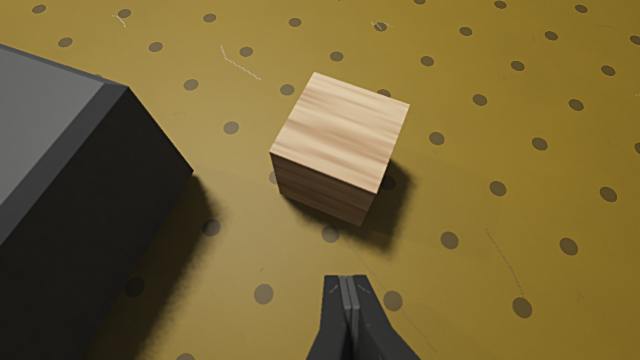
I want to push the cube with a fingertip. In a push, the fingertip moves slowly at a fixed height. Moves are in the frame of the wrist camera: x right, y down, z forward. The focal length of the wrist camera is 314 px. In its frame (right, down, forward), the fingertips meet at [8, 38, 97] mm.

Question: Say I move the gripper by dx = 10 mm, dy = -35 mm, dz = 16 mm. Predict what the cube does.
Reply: It slides, and turns counterclockwise by about 30° (seen from above).

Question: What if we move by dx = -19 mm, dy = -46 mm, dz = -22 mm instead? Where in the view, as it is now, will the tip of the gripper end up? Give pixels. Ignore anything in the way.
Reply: [273, 146]

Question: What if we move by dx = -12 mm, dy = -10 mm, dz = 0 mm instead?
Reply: [306, 270]

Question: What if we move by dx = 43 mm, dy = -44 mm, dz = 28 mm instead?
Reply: [447, 165]
